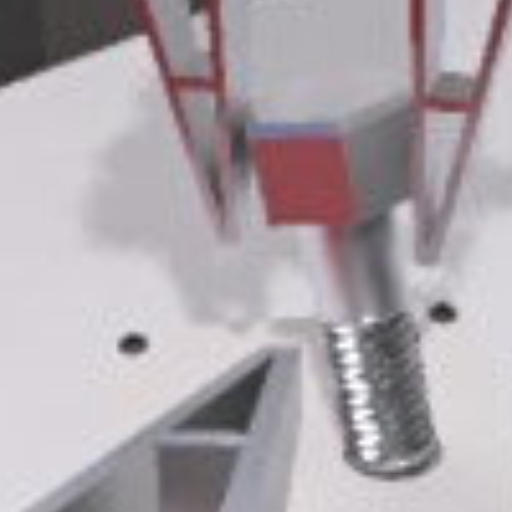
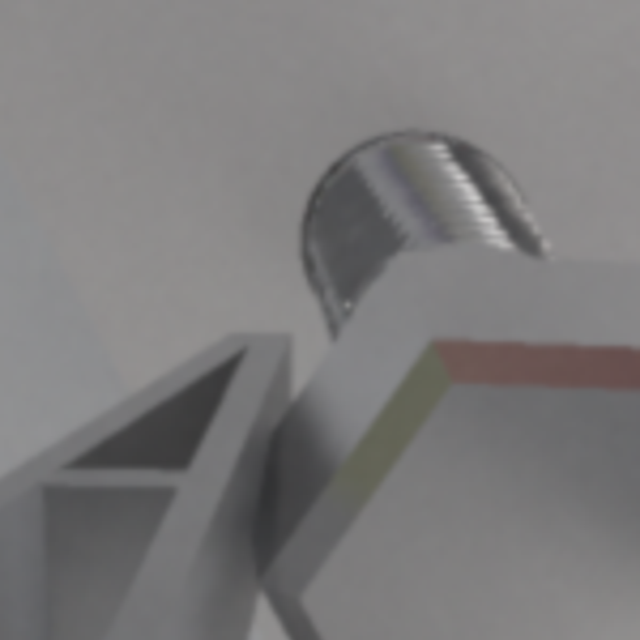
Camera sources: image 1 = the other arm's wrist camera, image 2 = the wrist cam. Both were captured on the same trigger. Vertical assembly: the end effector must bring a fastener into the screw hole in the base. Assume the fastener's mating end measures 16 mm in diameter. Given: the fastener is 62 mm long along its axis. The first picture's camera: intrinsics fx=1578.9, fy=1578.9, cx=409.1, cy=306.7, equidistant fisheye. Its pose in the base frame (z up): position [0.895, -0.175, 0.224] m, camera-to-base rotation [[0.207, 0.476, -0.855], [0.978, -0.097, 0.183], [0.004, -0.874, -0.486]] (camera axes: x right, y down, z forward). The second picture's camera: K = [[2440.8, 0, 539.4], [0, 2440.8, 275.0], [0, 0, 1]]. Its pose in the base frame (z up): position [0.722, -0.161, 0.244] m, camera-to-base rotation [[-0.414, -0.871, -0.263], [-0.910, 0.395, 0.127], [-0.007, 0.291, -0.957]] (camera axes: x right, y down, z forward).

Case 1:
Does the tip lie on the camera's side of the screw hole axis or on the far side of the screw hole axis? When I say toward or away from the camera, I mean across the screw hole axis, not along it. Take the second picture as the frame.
Camera's side

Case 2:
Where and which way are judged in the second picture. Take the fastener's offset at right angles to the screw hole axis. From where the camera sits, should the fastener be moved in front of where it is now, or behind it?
behind
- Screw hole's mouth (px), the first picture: (392,450)
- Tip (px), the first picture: (391,447)
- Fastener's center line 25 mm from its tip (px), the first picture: (365,314)
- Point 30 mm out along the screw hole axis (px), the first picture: (392,293)
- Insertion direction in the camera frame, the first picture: [0.00, 0.87, 0.49]
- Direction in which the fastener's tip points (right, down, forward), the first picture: [0.16, 0.88, 0.44]
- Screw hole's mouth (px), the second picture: (417,245)
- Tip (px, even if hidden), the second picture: (415,237)
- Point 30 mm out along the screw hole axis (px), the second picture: (389,384)
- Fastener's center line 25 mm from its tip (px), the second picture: (461,351)
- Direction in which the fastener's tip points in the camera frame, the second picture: [-0.16, -0.29, 0.94]
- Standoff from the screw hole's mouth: 1.4 mm
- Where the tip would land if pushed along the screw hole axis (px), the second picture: (416,232)
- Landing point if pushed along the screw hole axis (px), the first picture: (391,454)
